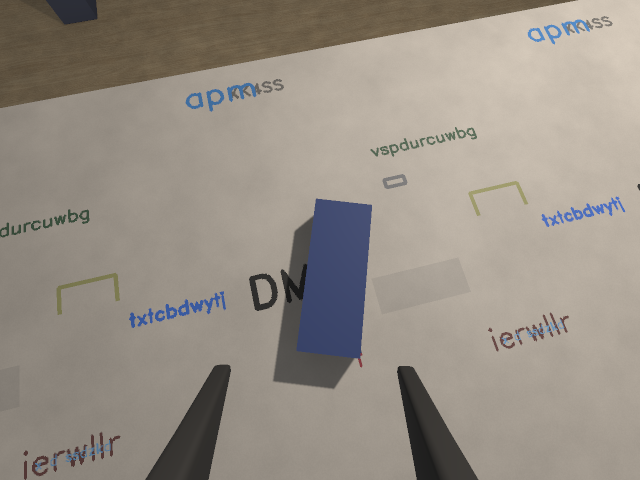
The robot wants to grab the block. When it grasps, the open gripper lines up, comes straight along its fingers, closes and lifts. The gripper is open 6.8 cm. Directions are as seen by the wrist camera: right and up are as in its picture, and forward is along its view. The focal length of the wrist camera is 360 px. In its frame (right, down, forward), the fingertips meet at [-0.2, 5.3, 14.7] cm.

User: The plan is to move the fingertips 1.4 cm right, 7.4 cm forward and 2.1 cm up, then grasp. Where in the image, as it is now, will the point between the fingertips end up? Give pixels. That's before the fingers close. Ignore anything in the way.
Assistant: [339, 292]

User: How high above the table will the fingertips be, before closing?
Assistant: 2.0 cm

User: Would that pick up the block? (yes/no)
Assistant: yes
